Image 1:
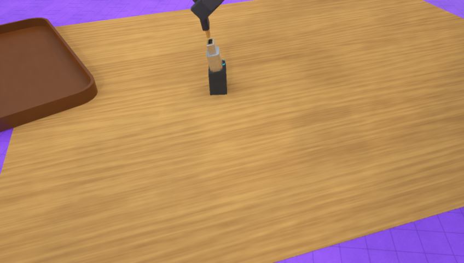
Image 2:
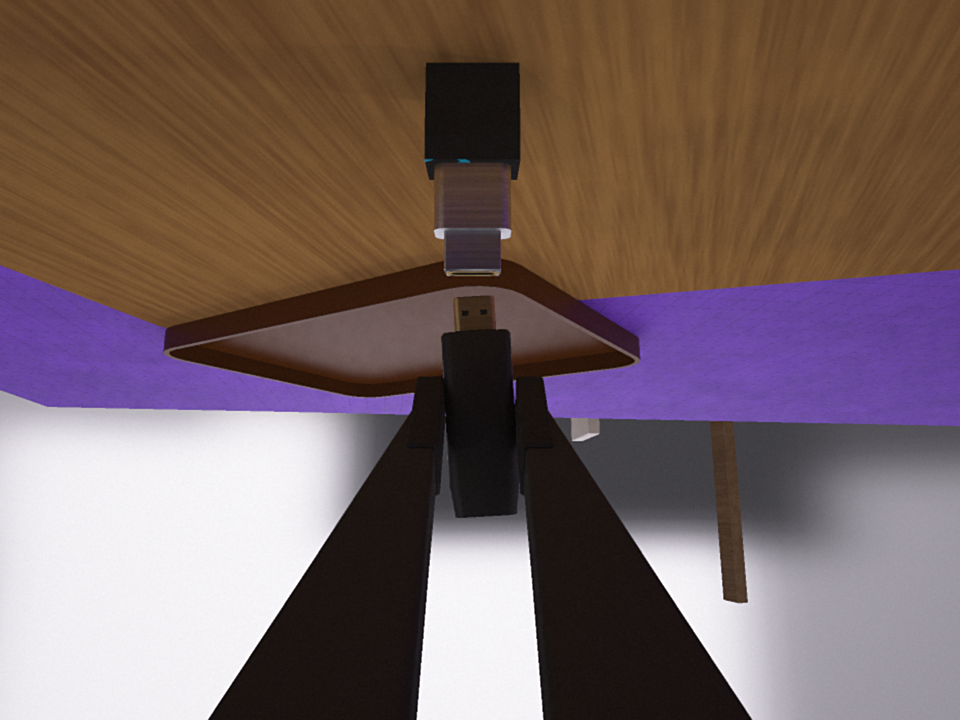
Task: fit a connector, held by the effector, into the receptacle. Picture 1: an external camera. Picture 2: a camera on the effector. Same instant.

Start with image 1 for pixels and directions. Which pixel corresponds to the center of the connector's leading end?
[208, 35]
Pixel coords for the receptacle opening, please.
[210, 41]
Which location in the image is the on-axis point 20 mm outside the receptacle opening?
[203, 15]
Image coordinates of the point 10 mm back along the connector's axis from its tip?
[205, 22]
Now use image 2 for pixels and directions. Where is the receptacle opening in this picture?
[472, 273]
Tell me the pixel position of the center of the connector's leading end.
[473, 296]
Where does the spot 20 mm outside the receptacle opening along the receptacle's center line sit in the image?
[472, 373]
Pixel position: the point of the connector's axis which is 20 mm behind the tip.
[479, 396]
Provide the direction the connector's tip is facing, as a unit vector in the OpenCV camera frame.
[-0.06, -1.00, 0.06]
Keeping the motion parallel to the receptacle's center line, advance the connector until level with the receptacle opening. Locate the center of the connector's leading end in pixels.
[473, 273]
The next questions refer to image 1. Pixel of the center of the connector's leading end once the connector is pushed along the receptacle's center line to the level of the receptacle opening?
[210, 41]
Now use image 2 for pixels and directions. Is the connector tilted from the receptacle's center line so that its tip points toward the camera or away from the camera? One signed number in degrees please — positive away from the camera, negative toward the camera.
0
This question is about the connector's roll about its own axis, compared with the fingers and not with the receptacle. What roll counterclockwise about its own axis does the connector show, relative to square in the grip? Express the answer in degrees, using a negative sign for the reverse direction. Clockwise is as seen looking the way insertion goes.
0
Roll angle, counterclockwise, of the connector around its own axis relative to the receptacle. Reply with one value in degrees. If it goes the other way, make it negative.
0
